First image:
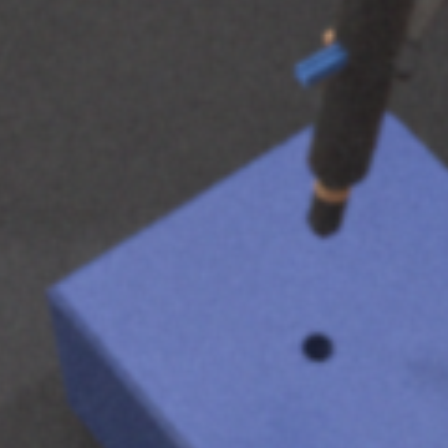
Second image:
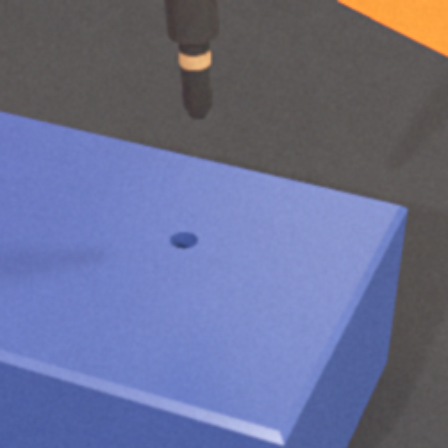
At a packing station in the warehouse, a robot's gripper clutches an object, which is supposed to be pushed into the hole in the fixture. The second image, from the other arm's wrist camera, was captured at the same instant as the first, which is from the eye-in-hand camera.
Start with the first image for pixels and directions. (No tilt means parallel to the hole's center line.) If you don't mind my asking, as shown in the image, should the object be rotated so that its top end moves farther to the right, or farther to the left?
Its top end should move 2.7° farther to the left.
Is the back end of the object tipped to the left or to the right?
right
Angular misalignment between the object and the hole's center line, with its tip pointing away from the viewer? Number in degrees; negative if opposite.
-0.7
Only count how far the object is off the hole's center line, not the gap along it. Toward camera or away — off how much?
2.4 mm away from the camera.
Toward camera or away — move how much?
2.4 mm toward the camera.
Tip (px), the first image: (322, 229)
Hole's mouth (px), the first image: (318, 347)
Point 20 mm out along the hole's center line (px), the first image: (334, 258)
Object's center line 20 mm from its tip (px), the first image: (351, 109)
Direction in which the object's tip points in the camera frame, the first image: [-0.10, 0.43, 0.90]
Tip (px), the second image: (198, 115)
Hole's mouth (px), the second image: (183, 239)
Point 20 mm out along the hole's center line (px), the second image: (180, 119)
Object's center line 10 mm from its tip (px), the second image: (194, 46)
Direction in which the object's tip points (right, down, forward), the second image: [0.02, 0.68, 0.73]
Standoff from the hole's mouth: 2.17 cm
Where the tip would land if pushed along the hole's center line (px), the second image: (200, 246)
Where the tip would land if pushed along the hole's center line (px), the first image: (306, 328)
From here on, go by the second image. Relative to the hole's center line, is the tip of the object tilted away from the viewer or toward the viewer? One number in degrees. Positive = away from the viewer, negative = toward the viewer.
1.4
